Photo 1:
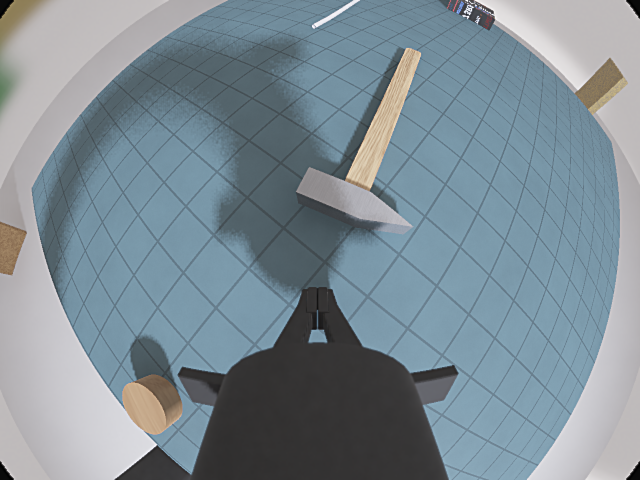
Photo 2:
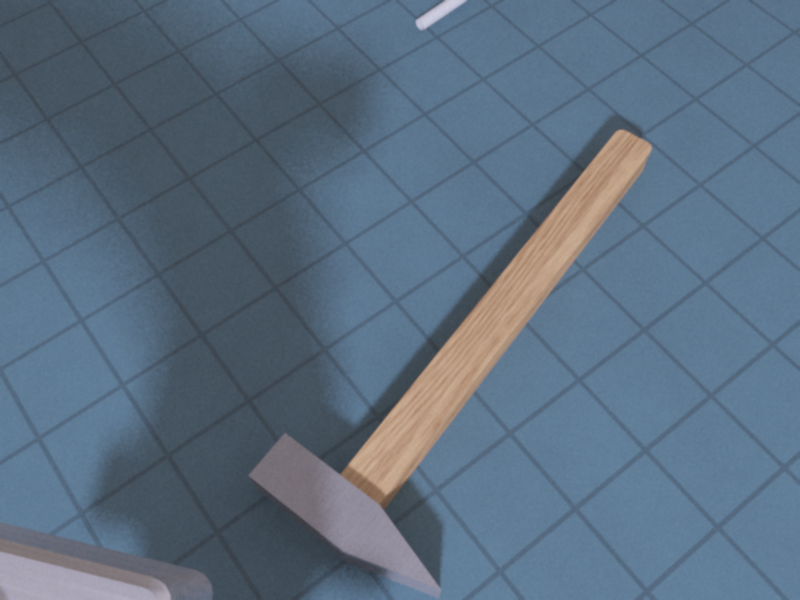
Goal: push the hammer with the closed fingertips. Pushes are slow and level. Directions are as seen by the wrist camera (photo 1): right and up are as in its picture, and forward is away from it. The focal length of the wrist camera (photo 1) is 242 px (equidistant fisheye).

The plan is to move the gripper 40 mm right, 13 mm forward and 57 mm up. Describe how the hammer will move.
It slides, and turns counterclockwise by about 20° (seen from above).

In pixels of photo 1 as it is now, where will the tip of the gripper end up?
(373, 212)

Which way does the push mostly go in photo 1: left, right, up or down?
up

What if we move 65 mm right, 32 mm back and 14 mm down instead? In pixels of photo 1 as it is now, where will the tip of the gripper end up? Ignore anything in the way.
(428, 327)

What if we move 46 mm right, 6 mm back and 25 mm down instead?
(386, 331)
